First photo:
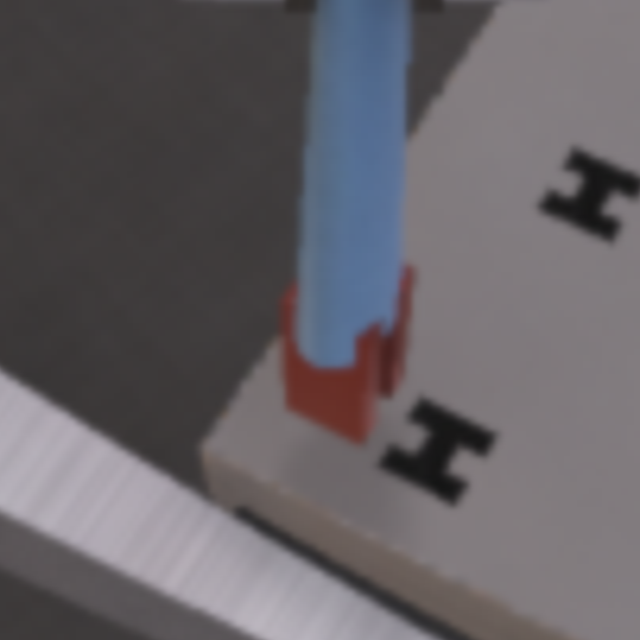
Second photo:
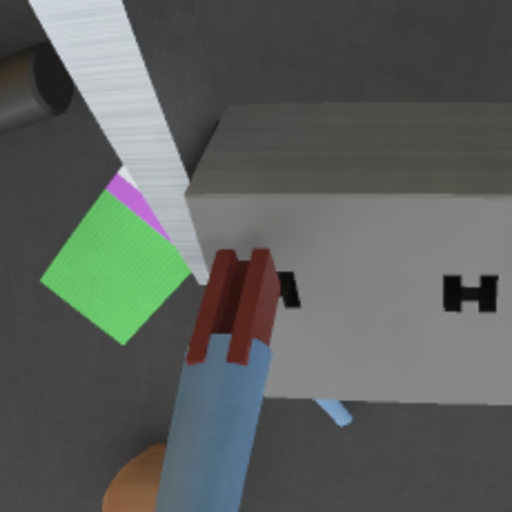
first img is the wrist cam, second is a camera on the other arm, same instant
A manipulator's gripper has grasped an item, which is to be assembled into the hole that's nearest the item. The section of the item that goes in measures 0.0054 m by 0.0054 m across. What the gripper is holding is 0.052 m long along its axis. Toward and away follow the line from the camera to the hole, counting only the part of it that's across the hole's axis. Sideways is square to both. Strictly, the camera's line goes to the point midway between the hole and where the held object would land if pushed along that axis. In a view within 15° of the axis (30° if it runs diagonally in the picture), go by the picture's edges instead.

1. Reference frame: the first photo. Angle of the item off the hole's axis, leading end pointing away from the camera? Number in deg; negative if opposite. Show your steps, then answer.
If it were straight, the item would be seen about 26° from end-on
It's seen about 27° from end-on
Its rear end leans 27 - 26 = 1° away from the camera, so its leading end points towards the camera
Answer: -1
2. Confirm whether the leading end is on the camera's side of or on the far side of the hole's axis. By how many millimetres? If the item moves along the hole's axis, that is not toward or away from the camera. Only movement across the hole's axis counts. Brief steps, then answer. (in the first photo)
The first photo: leading end at (344, 394), hole at (437, 450)
The second photo: leading end at (249, 267), hole at (272, 290)
Let g be the gap along the axis, d the offset away from the first photo's camera, and s the offset to the right in the first photo
s ≈ -5.6 mm
In the first photo it looks 3.4 mm out along the axis: 0.42 g + 0.91 d + 0.05 s = 3.4
In the second photo it looks -1.6 mm out along the axis: 0.74 g - 0.53 d + 0.41 s = -1.6
Solving: g = 2.9 mm, d = 2.7 mm
Answer: 2.7 mm to the far side
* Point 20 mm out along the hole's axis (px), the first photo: (440, 294)
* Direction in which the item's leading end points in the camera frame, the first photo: [0.03, 0.62, 0.79]
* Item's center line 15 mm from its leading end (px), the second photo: (220, 392)
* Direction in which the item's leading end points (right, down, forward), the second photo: [0.02, -0.74, 0.67]
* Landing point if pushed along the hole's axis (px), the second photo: (256, 247)
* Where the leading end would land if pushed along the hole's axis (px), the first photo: (345, 414)
